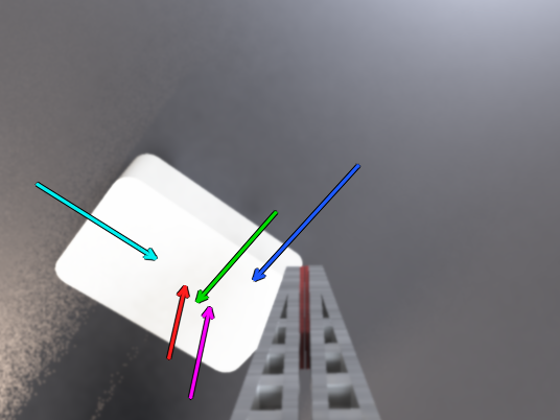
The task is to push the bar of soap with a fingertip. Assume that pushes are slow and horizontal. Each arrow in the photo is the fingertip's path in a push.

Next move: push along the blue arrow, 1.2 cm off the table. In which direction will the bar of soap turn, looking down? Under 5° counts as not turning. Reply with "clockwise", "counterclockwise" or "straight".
clockwise
